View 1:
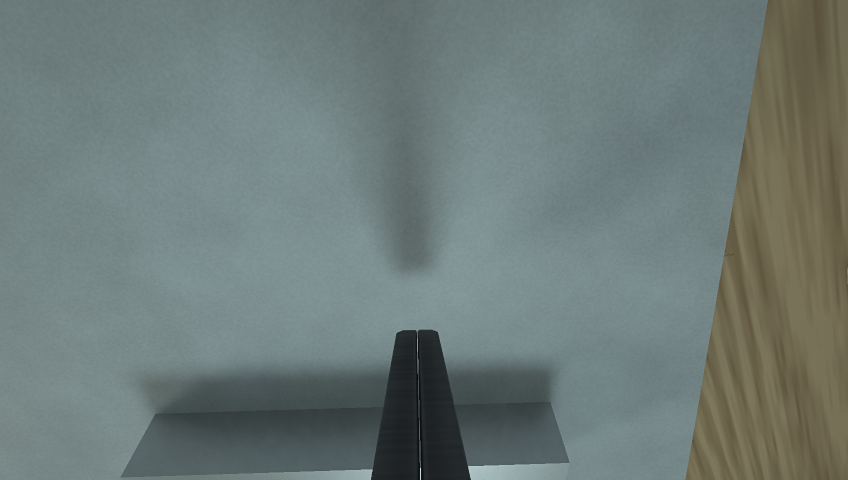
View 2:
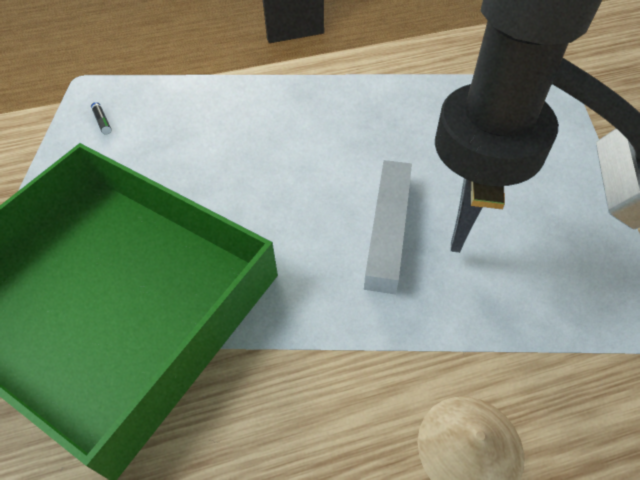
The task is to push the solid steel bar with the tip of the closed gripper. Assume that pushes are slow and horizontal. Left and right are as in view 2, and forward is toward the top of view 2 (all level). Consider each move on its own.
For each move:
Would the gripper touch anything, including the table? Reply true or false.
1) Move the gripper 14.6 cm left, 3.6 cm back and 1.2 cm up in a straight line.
true
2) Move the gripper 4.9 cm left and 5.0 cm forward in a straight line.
true
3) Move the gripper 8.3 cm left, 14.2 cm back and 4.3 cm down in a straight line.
true
